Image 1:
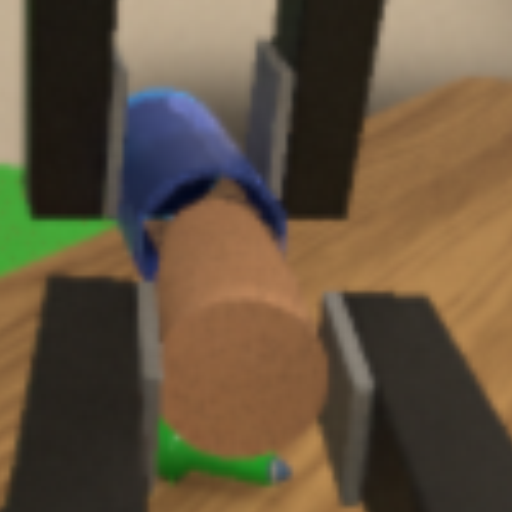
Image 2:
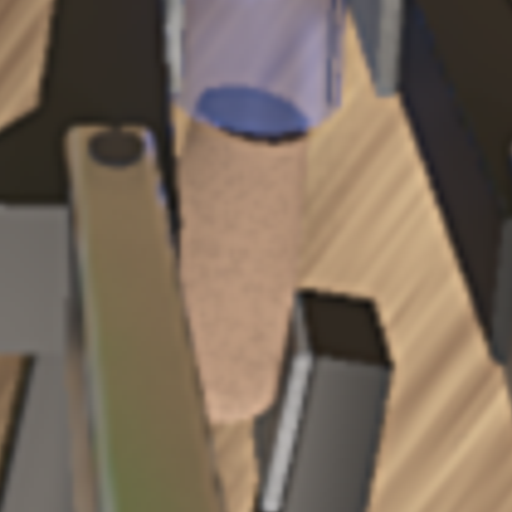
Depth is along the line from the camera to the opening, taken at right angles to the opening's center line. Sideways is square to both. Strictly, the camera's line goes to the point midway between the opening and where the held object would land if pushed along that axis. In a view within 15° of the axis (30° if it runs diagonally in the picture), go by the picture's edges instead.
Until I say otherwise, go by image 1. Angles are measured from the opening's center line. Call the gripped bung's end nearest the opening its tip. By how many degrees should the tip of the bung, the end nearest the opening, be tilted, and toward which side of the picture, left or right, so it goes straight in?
8° to the left
